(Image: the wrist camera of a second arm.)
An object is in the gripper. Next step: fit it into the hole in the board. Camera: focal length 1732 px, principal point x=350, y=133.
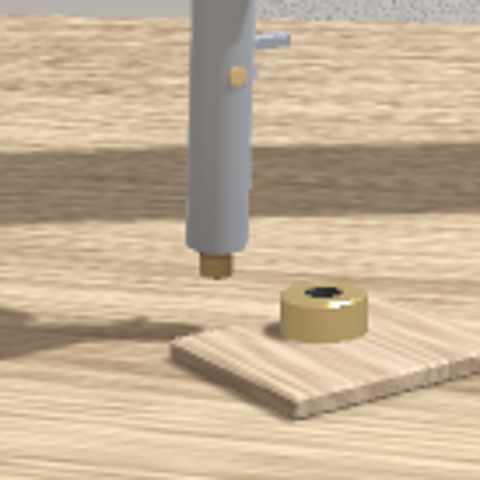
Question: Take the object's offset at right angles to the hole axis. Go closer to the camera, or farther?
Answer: Closer.
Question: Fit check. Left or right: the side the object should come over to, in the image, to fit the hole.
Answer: Right
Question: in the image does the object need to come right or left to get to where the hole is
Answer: right
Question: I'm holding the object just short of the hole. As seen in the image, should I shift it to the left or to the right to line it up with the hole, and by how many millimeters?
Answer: To the right, 18.7 mm
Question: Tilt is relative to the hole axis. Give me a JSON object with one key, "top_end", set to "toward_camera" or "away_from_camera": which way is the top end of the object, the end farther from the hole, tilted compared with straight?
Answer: {"top_end": "toward_camera"}
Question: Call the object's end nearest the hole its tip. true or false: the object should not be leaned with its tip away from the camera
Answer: true
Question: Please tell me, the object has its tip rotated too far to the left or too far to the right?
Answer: Too far to the left.
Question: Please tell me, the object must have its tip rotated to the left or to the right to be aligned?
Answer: To the right.
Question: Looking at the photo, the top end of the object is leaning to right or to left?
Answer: right
